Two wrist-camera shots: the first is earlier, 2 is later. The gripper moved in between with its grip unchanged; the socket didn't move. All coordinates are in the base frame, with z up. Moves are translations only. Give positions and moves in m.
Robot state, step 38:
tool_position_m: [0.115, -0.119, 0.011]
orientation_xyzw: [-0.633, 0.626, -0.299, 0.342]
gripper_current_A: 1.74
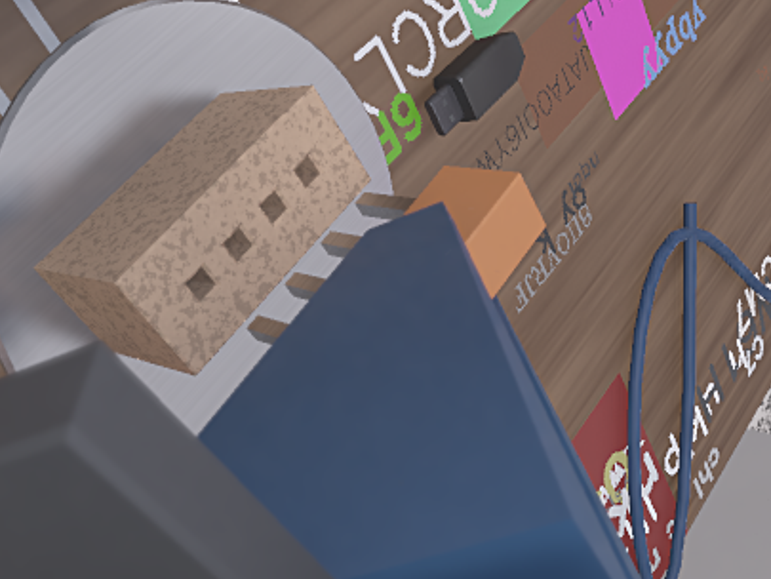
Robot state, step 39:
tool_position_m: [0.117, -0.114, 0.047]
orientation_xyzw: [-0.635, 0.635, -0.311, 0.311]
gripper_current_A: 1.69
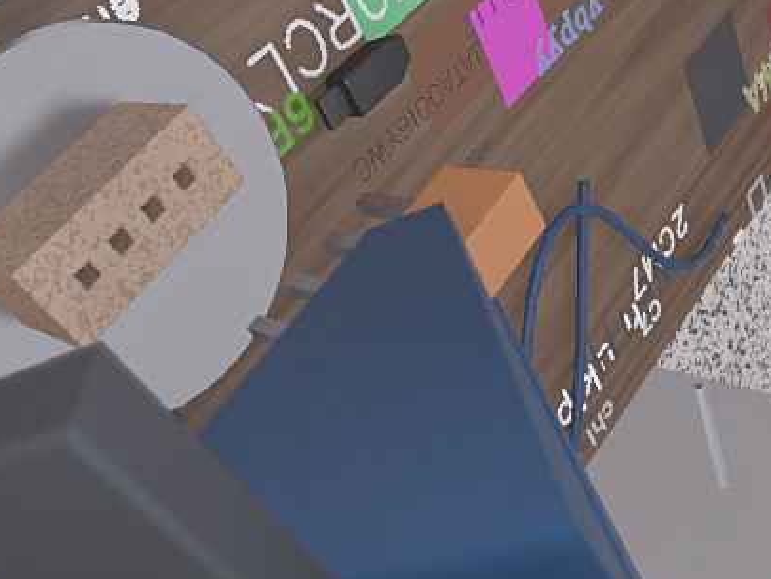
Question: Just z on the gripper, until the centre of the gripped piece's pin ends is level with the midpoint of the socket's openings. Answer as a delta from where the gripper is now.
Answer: [0.000, 0.000, -0.046]
